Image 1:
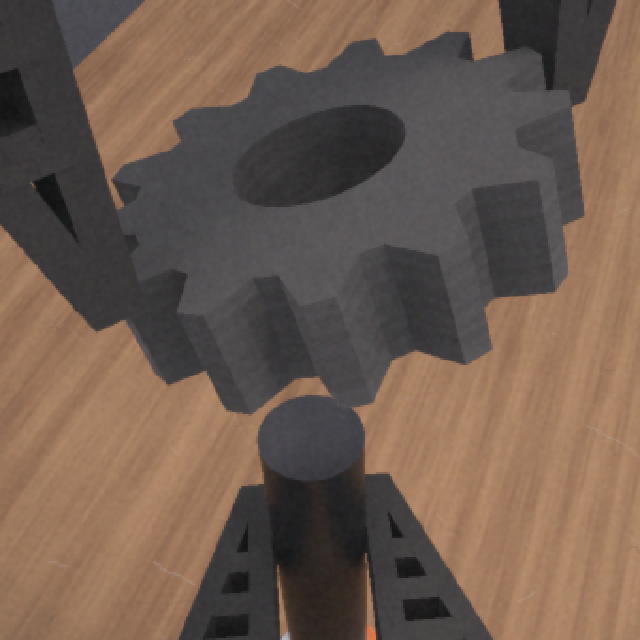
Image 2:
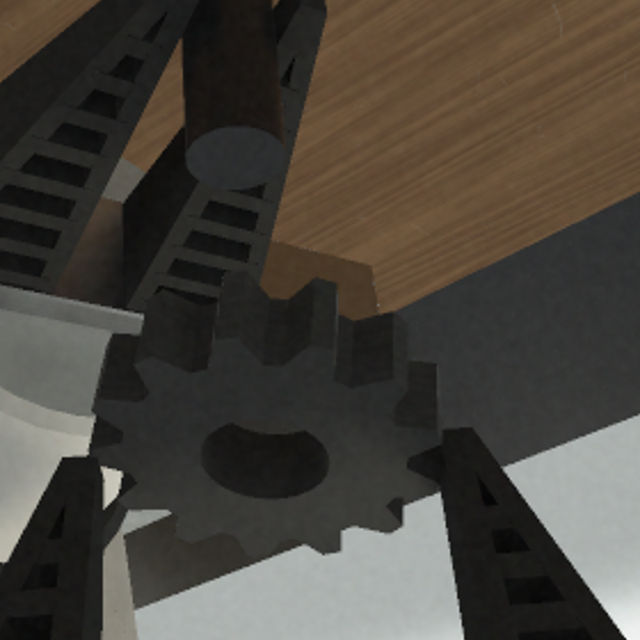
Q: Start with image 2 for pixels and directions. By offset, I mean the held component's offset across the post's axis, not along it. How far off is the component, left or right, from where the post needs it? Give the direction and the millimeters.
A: 2.3 mm right

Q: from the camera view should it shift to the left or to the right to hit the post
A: to the left

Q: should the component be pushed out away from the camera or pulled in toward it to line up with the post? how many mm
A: pulled in toward the camera, 5.2 mm

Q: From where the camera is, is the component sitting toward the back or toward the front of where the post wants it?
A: back

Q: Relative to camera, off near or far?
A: Far

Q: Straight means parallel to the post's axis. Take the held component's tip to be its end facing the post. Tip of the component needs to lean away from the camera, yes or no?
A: No

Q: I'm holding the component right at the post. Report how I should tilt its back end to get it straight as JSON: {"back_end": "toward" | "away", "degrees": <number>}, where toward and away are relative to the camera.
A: {"back_end": "away", "degrees": 14}

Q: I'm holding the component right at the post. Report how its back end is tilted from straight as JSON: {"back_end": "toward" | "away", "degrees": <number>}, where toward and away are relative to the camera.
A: {"back_end": "toward", "degrees": 14}

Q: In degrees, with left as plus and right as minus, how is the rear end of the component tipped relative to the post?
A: +8°

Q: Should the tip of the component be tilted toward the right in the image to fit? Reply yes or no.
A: no
